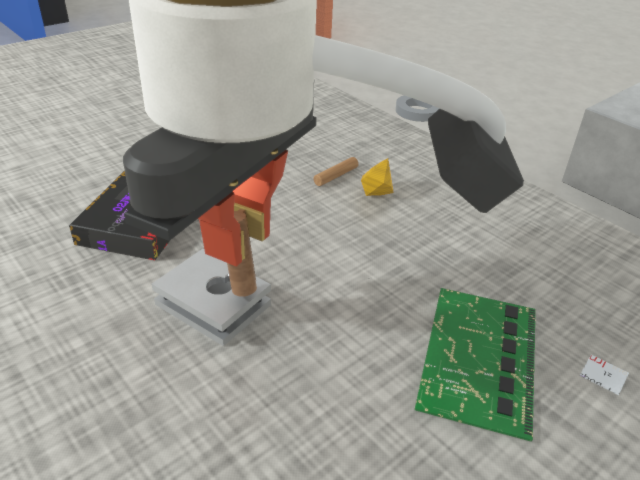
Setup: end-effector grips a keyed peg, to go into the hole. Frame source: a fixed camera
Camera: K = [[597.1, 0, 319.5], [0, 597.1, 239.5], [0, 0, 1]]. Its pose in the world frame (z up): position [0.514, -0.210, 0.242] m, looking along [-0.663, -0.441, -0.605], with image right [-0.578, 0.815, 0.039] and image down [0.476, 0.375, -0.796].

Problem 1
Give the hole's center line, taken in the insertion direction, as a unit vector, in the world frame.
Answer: [0.00, 0.00, -1.00]

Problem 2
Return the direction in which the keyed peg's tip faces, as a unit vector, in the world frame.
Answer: [0.02, 0.14, -0.99]

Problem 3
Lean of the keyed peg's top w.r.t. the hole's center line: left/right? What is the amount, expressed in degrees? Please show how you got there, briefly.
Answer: Tip at x=244, y=289
10 mm back along its center line: x=241, y=274
If it were straight, that would be at x=243, y=275
The difference has a component of 1.7 px left
At about 1.87 px/mm, that's 1.7 / 1.87 = 0.9 mm
Its top leans asin(0.9 / 10) = 5° that way, so its tip points right
Answer: left, 5 degrees

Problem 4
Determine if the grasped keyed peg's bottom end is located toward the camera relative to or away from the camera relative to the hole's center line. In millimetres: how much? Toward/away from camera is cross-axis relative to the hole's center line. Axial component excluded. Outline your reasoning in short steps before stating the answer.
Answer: Tip at x=244, y=289, hole at x=219, y=285
Gap along the axis ≈ 4.6 mm
Pushed straight in, it lands at x=244, y=295
Its miss has a component of 12.4 px toward the camera
Scale that way ≈ 1.2 px/mm
Offset = 12.4 / 1.2 = 10.3 mm
Answer: toward, 10.3 mm

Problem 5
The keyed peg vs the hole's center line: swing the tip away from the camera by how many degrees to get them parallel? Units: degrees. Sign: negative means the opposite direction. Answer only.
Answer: 7

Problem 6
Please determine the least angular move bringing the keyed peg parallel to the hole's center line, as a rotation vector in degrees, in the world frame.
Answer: [-8, 1, 0]

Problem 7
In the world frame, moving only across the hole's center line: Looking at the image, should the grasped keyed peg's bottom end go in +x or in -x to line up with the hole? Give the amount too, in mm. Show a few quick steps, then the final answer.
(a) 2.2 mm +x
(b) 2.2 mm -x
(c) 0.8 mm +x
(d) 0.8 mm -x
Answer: Move right ≈ -13.6 mm, along [-0.70, 0.71, 0.00]
Move away from the camera ≈ 10.3 mm, along [-0.71, -0.70, 0.00]
x: -13.6 × -0.7 + 10.3 × -0.71 = 2.2 mm
Answer: a

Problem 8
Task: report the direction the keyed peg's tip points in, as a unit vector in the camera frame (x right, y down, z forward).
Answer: [0.07, 0.85, 0.52]

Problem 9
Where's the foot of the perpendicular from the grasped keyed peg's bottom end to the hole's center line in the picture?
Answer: x=218, y=278
